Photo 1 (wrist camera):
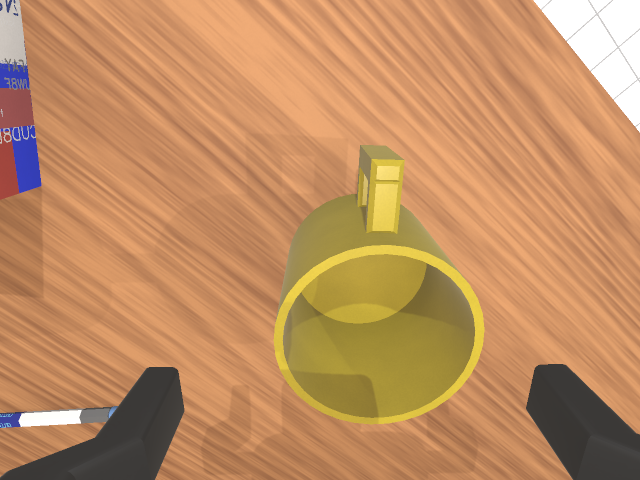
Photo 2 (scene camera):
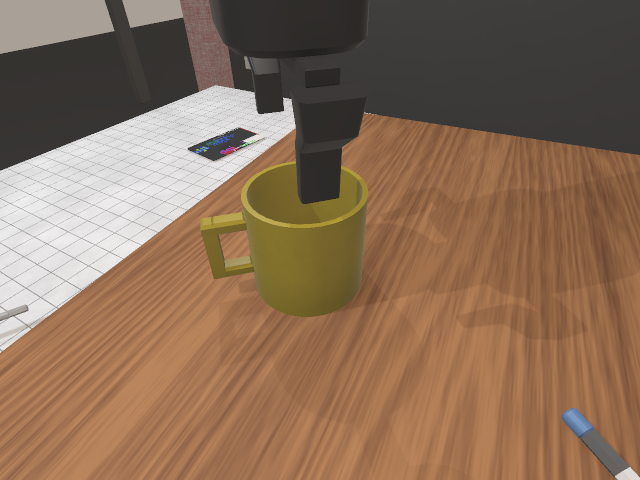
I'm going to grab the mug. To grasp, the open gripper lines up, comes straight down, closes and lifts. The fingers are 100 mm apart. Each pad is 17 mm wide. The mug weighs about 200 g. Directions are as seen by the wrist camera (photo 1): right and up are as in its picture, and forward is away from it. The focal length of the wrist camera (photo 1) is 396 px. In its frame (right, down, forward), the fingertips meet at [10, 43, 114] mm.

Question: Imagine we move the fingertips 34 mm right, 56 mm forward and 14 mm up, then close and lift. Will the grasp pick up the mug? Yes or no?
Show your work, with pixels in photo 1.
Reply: Open fingertips: [306, 309] and [539, 307]
Their height above the table: 57 mm
Way in: a finger hits the mug at [282, 316].
Answer: No

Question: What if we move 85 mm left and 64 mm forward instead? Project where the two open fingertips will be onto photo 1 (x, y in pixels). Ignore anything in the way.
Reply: [41, 337] and [264, 335]

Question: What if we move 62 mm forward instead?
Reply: [230, 337] and [455, 336]

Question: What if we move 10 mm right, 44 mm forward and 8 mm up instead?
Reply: [246, 328] and [496, 326]

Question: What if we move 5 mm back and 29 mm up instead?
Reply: [175, 292] and [539, 290]

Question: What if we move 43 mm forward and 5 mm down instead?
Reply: [219, 364] and [472, 362]

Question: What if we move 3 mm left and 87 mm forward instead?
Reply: [236, 325] and [433, 324]

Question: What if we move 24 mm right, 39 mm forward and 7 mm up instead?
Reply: [280, 335] and [539, 333]
